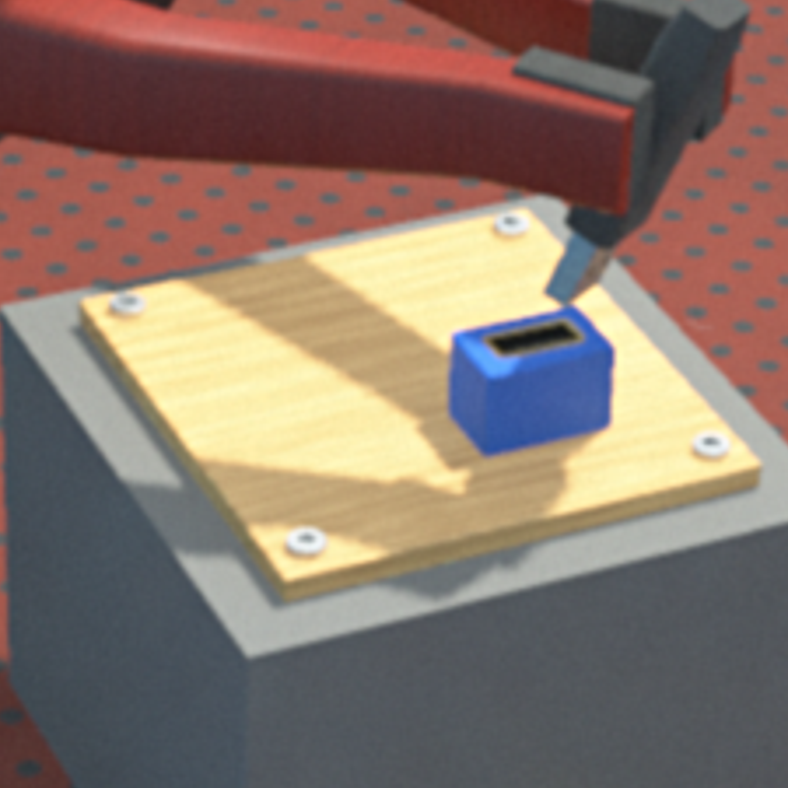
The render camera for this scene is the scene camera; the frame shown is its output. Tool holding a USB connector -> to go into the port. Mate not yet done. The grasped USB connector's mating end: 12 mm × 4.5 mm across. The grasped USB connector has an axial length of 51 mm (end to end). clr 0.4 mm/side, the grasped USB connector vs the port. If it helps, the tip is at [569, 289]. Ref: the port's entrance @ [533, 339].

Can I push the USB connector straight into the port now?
Not yet. Tilt the USB connector's upper end 21 deg left, pivoting on its tip. Turn it 37 deg clockwise, as seen from its upper end. Shift the USB connector 5 mm left. Then guide it straight in.

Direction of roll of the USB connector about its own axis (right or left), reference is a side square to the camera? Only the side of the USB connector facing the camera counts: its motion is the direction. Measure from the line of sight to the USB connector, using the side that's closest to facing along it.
Left
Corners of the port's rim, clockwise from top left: [486, 339], [565, 321], [580, 339], [501, 356]
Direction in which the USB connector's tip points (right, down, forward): [-0.45, 0.78, 0.44]
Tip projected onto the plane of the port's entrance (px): [566, 340]
